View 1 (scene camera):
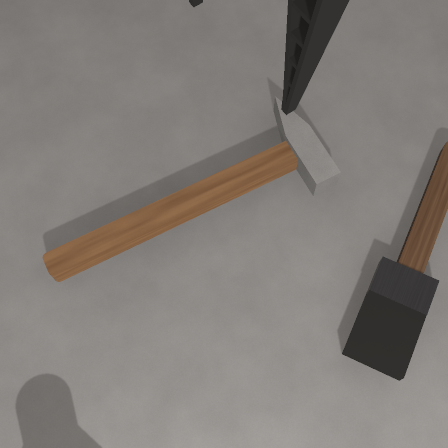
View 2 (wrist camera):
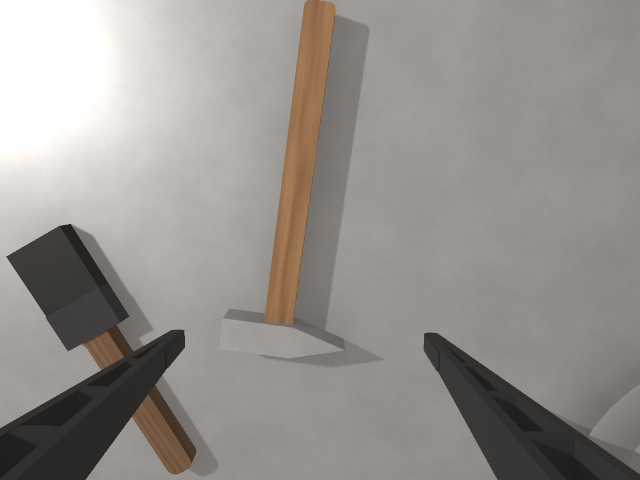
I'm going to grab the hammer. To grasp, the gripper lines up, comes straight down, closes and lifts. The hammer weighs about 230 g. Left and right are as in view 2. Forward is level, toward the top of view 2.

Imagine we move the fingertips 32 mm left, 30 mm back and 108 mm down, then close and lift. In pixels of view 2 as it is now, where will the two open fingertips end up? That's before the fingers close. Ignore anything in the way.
[191, 319] and [328, 321]

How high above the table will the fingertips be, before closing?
20 mm

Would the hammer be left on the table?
Yes

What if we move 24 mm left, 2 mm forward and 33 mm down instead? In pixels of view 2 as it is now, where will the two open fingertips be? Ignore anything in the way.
[153, 307] and [349, 309]

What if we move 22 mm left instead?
[122, 338] and [360, 341]

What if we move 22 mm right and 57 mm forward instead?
[242, 175] and [494, 178]

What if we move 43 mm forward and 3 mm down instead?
[182, 217] and [425, 220]
